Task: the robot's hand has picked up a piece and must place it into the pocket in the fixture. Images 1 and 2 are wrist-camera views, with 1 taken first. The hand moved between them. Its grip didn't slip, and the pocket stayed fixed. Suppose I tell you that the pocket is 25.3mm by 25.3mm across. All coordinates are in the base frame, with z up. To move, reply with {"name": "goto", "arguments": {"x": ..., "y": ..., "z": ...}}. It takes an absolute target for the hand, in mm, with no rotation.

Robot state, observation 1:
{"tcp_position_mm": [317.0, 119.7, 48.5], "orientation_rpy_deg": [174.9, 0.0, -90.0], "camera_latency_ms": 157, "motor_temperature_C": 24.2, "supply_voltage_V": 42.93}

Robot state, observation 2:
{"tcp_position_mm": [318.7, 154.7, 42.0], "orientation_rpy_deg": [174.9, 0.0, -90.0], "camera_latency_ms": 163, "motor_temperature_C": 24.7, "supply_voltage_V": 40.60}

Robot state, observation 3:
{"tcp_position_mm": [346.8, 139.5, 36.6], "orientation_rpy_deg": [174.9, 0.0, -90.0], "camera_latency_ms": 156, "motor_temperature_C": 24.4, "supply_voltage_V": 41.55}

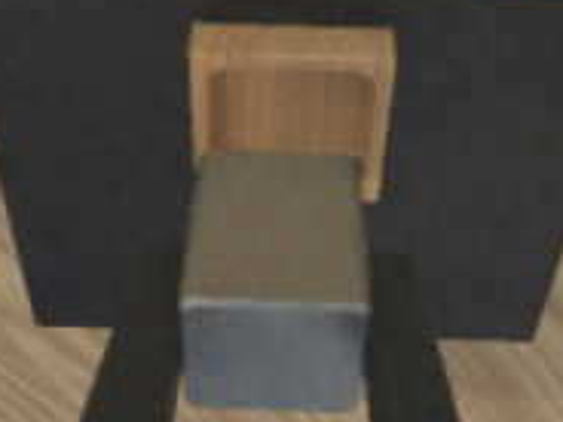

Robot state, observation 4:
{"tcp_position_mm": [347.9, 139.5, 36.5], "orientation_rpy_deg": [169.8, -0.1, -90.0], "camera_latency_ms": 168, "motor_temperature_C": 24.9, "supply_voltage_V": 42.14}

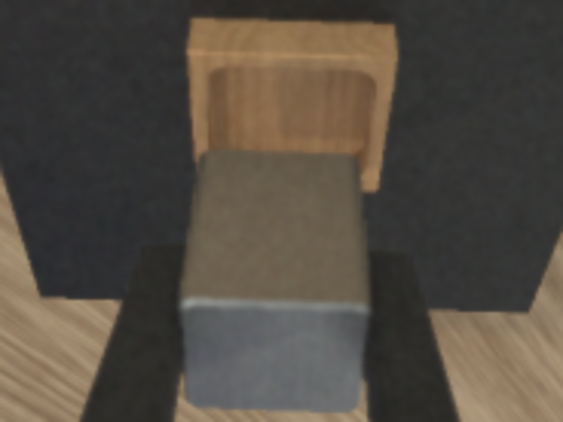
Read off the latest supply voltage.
42.14 V

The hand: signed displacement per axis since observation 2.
[29.2, -15.2, -5.5]

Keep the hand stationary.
{"name": "goto", "arguments": {"x": 347.9, "y": 139.5, "z": 36.5}}
